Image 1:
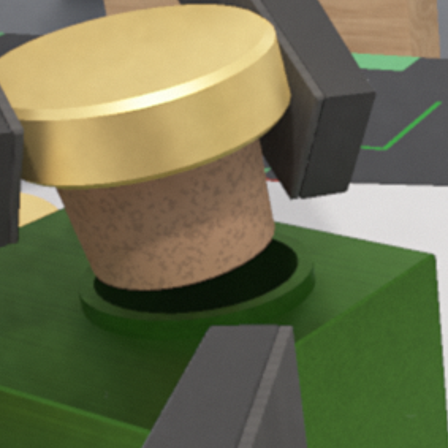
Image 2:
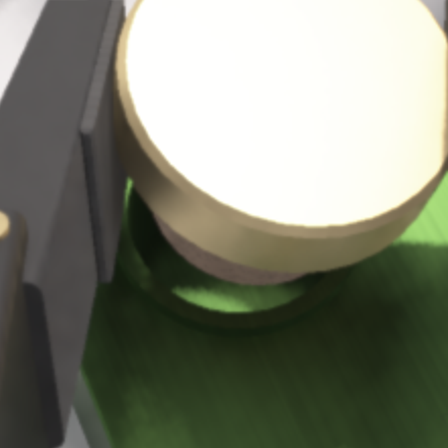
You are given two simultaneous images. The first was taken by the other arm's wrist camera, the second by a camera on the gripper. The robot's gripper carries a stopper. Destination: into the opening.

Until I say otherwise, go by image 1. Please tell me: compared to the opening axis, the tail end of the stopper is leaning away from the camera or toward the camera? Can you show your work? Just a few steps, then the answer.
Leading end at [184, 243]
20 mm back along its center line: [142, 111]
If it were straight, that would be at [159, 106]
The difference has a component of 2.0 px toward the camera
At about 2.13 px/mm, that's 2.0 / 2.13 = 0.9 mm
Its tail end leans asin(0.9 / 20) = 3° that way, so its leading end points away from the camera
Answer: Toward

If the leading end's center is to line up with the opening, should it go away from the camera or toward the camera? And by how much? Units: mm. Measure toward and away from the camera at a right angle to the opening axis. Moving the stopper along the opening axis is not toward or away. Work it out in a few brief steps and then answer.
Image 1: leading end at [184, 243], opening at [197, 270]
Image 2: leading end at [251, 190], opening at [239, 207]
Let g be the gap along the axis, d the offset away from image 1's camera, and s the offset to the right in image 1
s ≈ -1.2 mm
In image 1 it looks 4.0 mm out along the axis: 0.92 g + 0.39 d = 4.0
In image 2 it looks 2.3 mm out along the axis: 0.45 g - 0.86 d + 0.22 s = 2.3
Solving: g = 4.6 mm, d = -0.6 mm
Answer: 0.6 mm away

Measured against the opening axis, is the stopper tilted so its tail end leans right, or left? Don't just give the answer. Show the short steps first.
Leading end at [184, 243]
20 mm back along its center line: [142, 111]
If it were straight, that would be at [159, 106]
The difference has a component of 17.9 px left
At about 7.69 px/mm, that's 17.9 / 7.69 = 2.3 mm
Its tail end leans asin(2.3 / 20) = 7° that way, so its leading end points right
Answer: Left

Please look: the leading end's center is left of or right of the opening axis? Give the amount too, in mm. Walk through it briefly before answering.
Leading end at [184, 243], opening at [197, 270]
Gap along the axis ≈ 4.6 mm
Pushed straight in, it lands at [189, 273]
Its miss has a component of 8.5 px left
Scale that way ≈ 7.12 px/mm
Offset = 8.5 / 7.12 = 1.2 mm
Answer: 1.2 mm left
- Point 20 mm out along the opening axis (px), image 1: [174, 136]
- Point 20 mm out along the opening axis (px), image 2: [247, 129]
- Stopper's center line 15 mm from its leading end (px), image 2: [274, 131]
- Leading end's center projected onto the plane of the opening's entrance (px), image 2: [249, 206]
